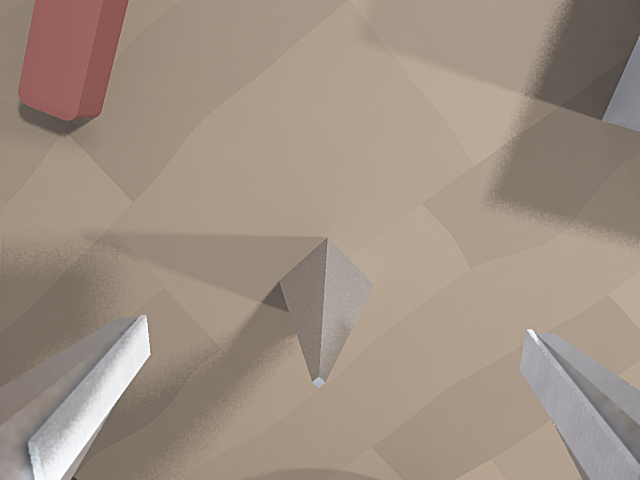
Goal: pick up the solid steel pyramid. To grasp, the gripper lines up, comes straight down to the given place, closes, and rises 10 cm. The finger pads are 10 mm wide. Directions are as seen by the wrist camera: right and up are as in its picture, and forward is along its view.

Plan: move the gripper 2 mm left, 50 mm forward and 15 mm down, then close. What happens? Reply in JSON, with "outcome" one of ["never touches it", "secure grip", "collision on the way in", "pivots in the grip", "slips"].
{"outcome": "secure grip"}

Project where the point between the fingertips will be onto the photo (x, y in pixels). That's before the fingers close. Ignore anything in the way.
(322, 356)
